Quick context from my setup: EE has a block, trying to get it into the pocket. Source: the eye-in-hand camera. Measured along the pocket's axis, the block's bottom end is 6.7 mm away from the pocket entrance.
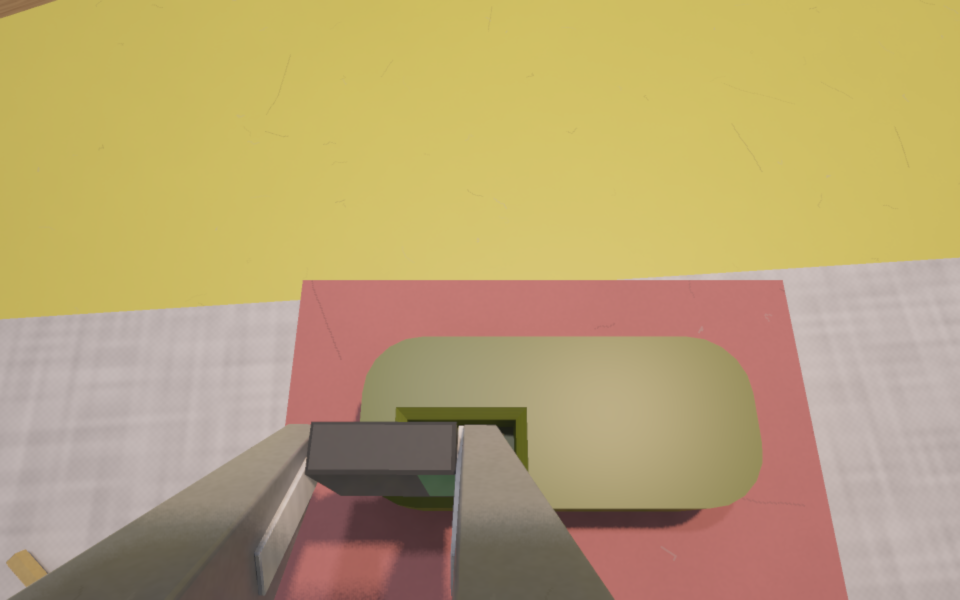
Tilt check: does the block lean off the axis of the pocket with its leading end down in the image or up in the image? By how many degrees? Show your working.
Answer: Leading end at [402, 475]
20 mm back along its center line: [381, 447]
If it were straight, that would be at [380, 459]
The difference has a component of 12.0 px up in the image
At about 9.0 px/mm, that's 12.0 / 9.0 = 1.3 mm
Its tail end leans asin(1.3 / 20) = 4° that way, so its leading end points down in the image
=> 4° down

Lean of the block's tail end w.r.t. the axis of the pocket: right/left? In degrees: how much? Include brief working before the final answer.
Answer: Leading end at [402, 475]
20 mm back along its center line: [381, 447]
If it were straight, that would be at [380, 459]
The difference has a component of 0.3 px right
At about 8.75 px/mm, that's 0.3 / 8.75 = 0.0 mm
Its tail end leans asin(0.0 / 20) = 0° that way
=> 0°

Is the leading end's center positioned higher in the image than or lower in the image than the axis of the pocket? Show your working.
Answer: Leading end at [402, 475], pocket at [460, 439]
Gap along the axis ≈ 6.7 mm
Pushed straight in, it lands at [407, 478]
Its miss has a component of 39.4 px down in the image
Scale that way ≈ 6.52 px/mm
Offset = 39.4 / 6.52 = 6.0 mm
=> Lower

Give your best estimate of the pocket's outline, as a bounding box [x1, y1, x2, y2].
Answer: [403, 417, 517, 461]

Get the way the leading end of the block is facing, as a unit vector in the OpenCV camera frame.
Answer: [0.00, 0.43, 0.90]

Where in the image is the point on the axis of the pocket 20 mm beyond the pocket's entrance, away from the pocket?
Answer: [456, 416]

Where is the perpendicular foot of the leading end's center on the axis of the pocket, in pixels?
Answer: [459, 432]
